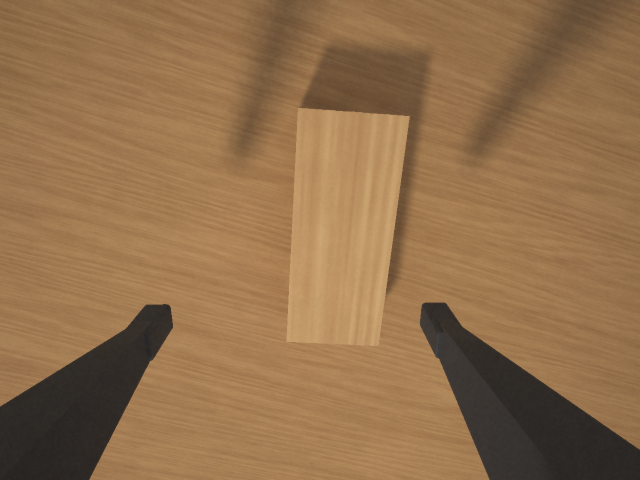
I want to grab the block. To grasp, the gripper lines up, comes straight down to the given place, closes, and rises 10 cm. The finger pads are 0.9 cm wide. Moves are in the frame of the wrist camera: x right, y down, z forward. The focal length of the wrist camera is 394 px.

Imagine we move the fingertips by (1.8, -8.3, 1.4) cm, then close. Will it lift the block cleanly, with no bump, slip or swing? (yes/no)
yes

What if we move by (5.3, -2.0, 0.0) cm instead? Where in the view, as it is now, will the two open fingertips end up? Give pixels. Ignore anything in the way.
(300, 268) and (546, 268)

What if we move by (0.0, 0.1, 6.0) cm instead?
(211, 298) and (393, 297)
